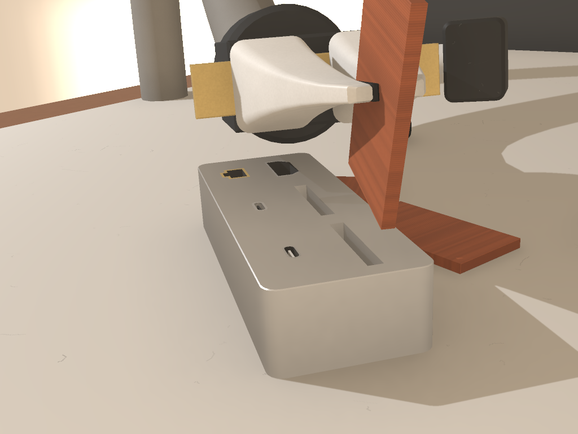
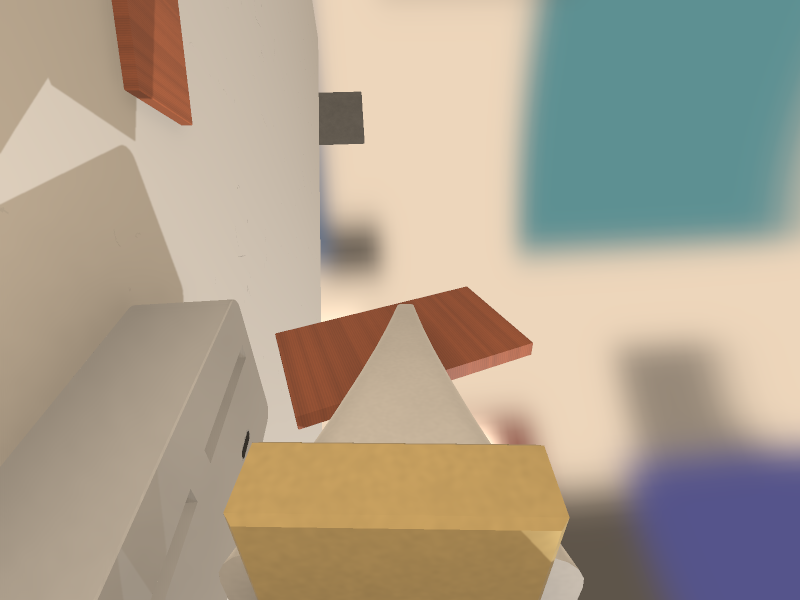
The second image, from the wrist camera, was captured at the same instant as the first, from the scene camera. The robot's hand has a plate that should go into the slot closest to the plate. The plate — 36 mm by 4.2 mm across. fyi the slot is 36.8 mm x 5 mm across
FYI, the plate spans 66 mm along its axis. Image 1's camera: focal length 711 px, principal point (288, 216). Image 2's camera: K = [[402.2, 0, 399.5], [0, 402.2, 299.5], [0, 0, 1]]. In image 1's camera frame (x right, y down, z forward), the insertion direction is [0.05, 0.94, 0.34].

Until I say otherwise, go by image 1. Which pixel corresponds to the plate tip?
(370, 194)
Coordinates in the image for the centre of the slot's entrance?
(354, 242)
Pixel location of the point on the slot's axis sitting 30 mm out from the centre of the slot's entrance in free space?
(352, 149)
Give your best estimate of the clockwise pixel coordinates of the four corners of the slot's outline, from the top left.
(329, 224), (343, 222), (383, 263), (367, 265)
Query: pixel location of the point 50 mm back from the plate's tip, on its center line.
(388, 38)
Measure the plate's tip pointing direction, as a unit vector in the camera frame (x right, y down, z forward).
[-0.03, 0.80, 0.59]
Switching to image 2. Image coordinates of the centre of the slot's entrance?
(228, 396)
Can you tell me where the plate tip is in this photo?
(285, 375)
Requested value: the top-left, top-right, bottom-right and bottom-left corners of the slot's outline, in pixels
(242, 344), (246, 357), (210, 463), (204, 450)
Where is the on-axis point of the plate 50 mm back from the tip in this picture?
(451, 329)
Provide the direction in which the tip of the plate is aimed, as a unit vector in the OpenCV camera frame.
[-0.93, 0.23, -0.31]
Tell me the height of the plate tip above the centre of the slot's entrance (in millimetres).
15.6 mm
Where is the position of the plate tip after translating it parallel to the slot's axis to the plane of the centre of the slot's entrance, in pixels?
(224, 380)
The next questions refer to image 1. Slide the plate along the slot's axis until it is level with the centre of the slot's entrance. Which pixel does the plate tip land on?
(370, 241)
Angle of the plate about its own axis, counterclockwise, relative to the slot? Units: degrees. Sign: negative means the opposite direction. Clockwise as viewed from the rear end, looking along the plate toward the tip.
-3
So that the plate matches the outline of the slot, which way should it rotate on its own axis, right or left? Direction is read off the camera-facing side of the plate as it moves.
right
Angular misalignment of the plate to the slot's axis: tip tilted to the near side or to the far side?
far side
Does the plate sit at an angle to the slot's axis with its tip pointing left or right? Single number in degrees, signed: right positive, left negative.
-6
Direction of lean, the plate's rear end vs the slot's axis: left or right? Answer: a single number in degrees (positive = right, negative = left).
6
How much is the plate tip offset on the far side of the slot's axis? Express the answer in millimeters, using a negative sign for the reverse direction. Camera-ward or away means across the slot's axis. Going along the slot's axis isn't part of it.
0.6
